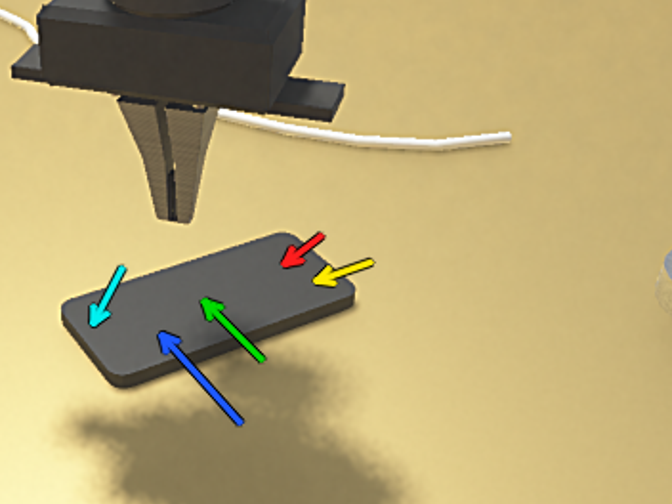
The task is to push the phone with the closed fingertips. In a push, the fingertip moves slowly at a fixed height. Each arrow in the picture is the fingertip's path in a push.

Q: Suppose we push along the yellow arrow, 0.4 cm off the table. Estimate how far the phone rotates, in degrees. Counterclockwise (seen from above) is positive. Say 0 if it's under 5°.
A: 0
